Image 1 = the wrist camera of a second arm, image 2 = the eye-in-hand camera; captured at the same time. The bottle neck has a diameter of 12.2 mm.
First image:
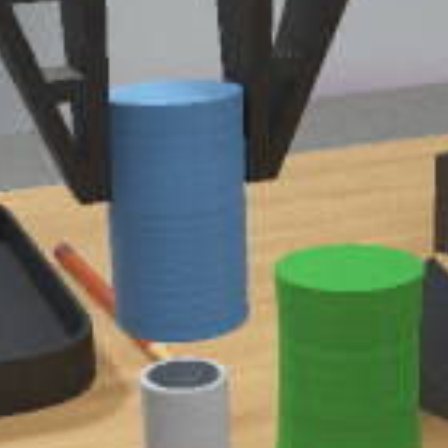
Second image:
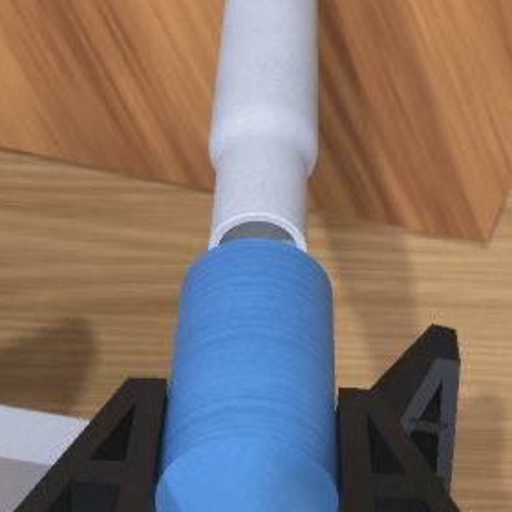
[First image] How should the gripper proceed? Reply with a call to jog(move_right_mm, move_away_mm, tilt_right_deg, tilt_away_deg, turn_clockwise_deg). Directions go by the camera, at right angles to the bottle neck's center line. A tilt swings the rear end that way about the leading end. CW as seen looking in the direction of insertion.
jog(-0.1, -0.1, 0, 0, 0)
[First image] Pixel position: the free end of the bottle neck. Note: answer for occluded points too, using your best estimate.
[183, 374]
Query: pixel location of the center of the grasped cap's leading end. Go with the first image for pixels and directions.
[181, 318]
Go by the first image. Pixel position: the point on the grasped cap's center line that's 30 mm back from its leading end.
[170, 95]
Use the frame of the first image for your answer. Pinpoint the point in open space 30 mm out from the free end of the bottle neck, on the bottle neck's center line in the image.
[172, 158]
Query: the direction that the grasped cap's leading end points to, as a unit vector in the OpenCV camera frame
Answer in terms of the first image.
[0.05, 0.94, 0.33]
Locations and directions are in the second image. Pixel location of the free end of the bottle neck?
[257, 253]
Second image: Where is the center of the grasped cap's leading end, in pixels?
[256, 296]
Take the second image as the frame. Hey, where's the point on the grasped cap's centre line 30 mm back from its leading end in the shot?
[247, 499]
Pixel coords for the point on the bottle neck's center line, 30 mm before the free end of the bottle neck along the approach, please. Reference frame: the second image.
[247, 438]
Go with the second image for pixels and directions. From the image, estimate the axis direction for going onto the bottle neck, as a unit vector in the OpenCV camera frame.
[0.01, -0.50, 0.87]
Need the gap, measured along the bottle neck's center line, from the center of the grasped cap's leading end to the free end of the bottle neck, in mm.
8.1 mm
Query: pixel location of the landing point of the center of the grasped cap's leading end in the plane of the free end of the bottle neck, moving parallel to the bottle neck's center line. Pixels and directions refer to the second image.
[259, 252]
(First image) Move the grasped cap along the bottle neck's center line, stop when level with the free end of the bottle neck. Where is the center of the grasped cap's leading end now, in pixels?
[184, 373]
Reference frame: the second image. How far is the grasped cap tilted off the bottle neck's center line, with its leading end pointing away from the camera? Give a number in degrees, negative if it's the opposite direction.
0
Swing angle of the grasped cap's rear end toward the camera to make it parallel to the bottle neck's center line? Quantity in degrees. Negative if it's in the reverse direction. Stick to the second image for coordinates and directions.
0
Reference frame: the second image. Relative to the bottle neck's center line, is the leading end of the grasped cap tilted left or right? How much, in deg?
0°
